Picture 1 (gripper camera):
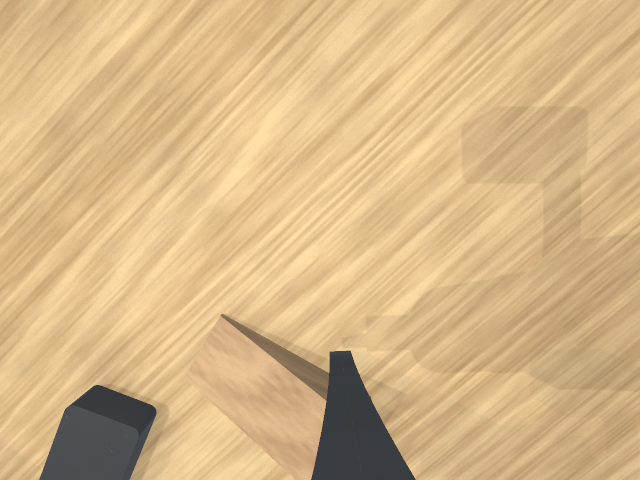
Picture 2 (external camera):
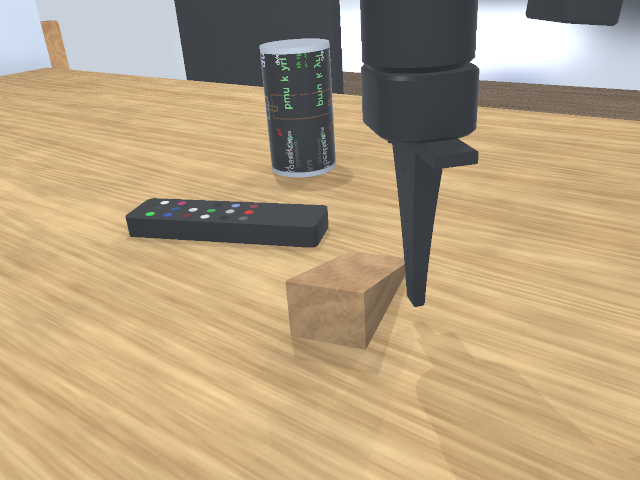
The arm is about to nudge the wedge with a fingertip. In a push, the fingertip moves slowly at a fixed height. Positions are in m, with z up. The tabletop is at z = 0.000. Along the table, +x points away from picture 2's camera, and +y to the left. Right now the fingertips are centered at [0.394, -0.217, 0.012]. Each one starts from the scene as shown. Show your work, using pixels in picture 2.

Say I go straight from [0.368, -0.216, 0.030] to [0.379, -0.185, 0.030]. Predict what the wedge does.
Center of mass: [348, 290]
Path: [420, 299] to [359, 291]
Looking along the push, its line passes 0.028 m left of the center of mass.
Pushing on the left turns it clockwise.
Answer: It slides, and turns clockwise by about 10° (seen from above).

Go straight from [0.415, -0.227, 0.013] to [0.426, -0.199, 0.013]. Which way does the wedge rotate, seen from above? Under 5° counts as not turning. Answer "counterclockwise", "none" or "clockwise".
Center of mass: [348, 290]
Path: [426, 281] to [379, 275]
Looking along the push, its line passes 0.021 m right of the center of mass.
Pushing on the right turns it counterclockwise.
Answer: counterclockwise

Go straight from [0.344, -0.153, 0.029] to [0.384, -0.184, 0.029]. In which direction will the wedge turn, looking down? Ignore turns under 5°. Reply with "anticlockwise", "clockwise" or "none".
Center of mass: [348, 290]
Path: [298, 335] to [356, 289]
Looking along the push, its line passes 0.019 m right of the center of mass.
Pushing on the right turns it counterclockwise.
Answer: anticlockwise

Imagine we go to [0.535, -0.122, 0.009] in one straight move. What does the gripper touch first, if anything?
Path of the gripper's tip: [415, 302] to [269, 218]
Height above the table: 0.012 m to 0.009 m
After 0.016 m, a finger hits the wedge at [388, 274].
Answer: The wedge

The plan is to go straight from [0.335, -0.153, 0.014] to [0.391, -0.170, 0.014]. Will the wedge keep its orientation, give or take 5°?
Center of mass: [348, 290]
Path: [299, 372] to [333, 307]
Looking along the push, its line passes 0.003 m left of the center of mass.
That leaves almost no lever to turn it.
Answer: Yes.
